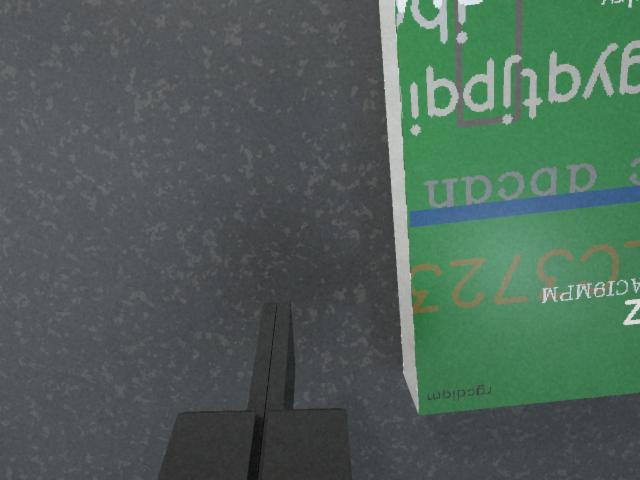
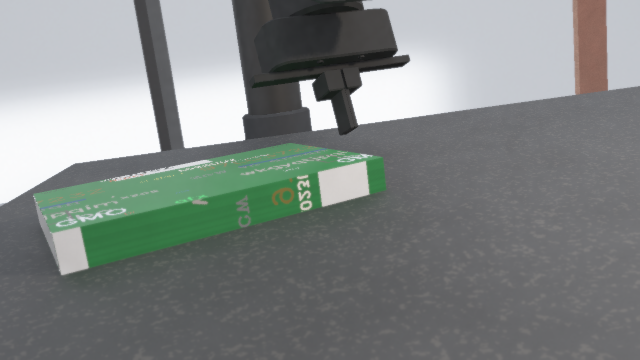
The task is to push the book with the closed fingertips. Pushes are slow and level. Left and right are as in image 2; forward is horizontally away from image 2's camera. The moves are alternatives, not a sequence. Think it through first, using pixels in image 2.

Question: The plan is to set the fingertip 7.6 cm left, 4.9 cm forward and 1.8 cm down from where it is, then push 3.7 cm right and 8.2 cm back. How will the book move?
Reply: Center of mass: (205, 192)
Path: (259, 155) to (299, 169)
Looking along the push, its line passes 7.4 cm left of the center of mass.
Pushing on the left turns it clockwise.
Answer: It slides, and turns clockwise by about 20° (seen from above).

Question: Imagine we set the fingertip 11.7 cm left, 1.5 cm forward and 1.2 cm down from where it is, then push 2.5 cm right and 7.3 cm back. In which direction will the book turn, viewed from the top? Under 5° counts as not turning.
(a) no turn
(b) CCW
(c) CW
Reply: Center of mass: (205, 192)
Path: (204, 161) to (220, 176)
Looking along the push, its line passes 1.5 cm left of the center of mass.
Pushing on the left turns it clockwise.
Answer: c
